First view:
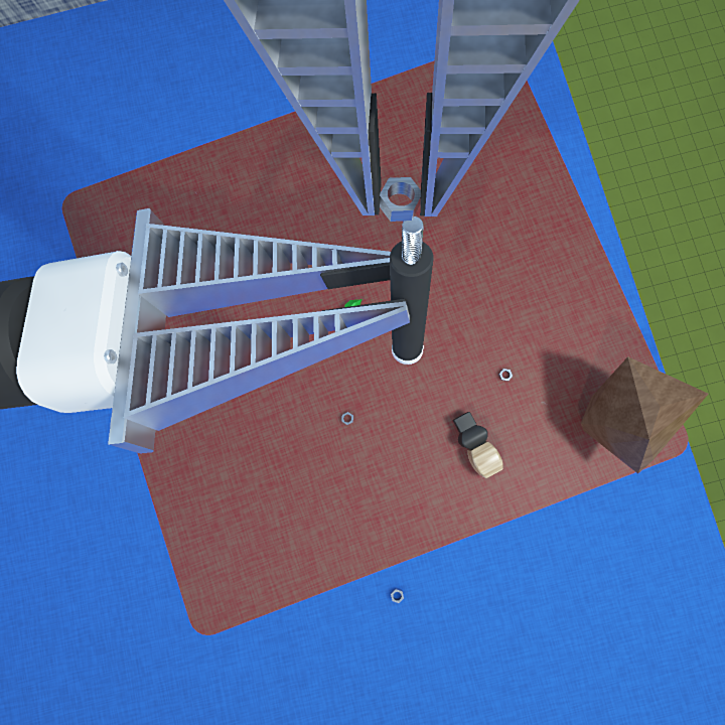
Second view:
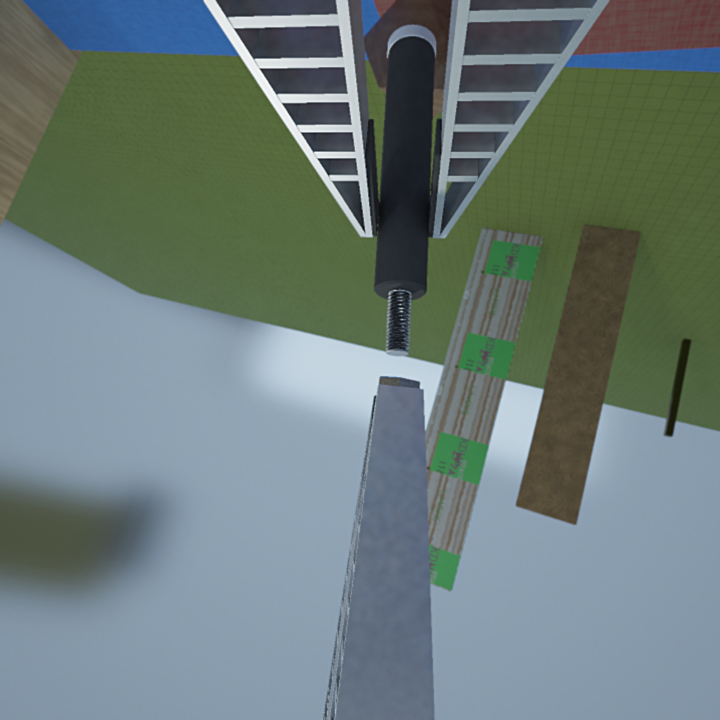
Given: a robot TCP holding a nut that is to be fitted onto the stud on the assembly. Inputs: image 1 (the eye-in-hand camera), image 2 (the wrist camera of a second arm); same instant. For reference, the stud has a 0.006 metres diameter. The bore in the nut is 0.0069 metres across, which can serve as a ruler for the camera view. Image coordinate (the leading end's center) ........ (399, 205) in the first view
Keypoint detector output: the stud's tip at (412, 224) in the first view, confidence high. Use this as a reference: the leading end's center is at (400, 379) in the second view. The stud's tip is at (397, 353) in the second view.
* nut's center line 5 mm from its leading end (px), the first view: (401, 194)
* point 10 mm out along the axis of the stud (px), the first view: (413, 200)
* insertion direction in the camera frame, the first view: [0.07, 0.35, 0.93]
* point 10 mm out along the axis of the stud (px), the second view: (395, 393)
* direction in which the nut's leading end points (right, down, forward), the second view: [0.15, -0.98, 0.15]
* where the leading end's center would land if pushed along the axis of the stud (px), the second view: (401, 350)
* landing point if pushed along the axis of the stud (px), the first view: (399, 222)

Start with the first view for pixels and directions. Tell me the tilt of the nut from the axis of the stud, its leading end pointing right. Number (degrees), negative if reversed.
-4

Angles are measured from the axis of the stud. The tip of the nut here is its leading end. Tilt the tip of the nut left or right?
Right

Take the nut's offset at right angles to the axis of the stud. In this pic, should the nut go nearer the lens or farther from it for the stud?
Nearer

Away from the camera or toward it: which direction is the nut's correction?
Toward the camera.

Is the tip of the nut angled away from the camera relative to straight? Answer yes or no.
yes

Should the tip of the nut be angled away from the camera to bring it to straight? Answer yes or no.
no

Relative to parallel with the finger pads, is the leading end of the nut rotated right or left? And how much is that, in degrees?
4 degrees left

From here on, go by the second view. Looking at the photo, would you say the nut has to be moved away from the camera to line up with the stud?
Yes

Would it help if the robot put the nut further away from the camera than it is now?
Yes

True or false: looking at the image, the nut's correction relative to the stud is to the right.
False

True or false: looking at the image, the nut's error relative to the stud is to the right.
True
